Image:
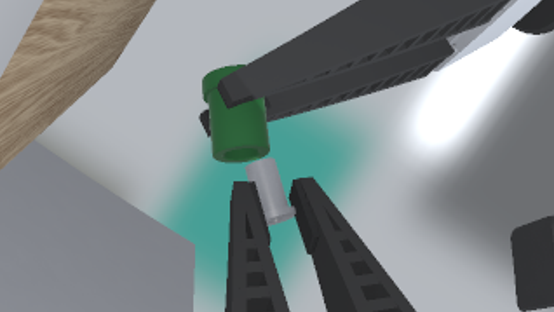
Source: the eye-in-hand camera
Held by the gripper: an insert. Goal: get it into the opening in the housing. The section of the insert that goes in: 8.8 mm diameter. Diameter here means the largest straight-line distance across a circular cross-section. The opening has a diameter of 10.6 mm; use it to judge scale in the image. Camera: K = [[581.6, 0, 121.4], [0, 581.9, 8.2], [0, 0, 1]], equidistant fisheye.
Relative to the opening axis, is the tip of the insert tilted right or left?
Left
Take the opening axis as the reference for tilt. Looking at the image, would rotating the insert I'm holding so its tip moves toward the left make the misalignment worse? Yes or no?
Yes
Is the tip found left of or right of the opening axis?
Right
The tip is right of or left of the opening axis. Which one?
Right
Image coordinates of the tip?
(259, 164)
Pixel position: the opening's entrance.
(241, 154)
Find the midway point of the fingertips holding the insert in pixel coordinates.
(271, 189)
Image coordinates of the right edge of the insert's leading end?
(274, 159)
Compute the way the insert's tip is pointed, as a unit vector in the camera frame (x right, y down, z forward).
[-0.17, -0.81, 0.56]
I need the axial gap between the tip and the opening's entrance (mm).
4
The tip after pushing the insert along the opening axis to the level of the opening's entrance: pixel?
(258, 151)
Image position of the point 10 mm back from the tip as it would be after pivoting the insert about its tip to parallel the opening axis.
(263, 198)
